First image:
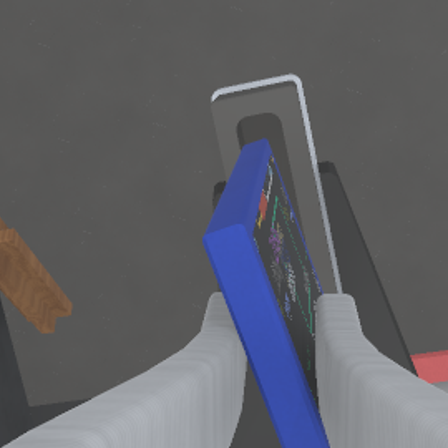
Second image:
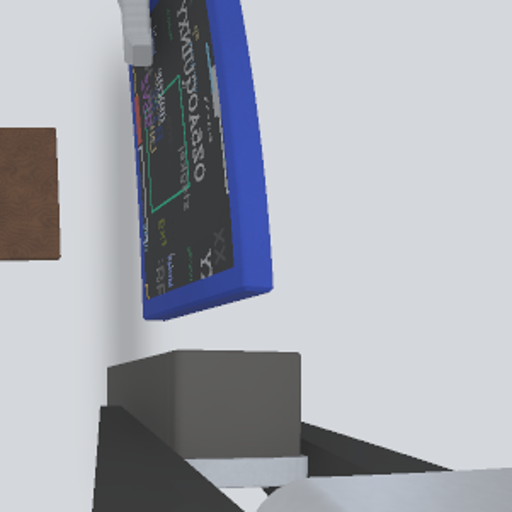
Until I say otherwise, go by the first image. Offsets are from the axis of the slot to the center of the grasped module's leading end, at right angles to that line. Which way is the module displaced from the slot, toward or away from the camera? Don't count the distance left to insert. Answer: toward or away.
away

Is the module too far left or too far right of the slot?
right

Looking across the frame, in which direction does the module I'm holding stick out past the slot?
To the right.

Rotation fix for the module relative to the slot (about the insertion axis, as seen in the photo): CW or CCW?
CW

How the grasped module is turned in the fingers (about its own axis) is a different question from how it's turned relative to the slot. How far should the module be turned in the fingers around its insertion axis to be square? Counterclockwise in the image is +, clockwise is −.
-20°

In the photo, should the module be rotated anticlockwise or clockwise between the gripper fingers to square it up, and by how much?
It should be rotated 20° clockwise between the fingers.

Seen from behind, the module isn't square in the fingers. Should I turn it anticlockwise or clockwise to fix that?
clockwise
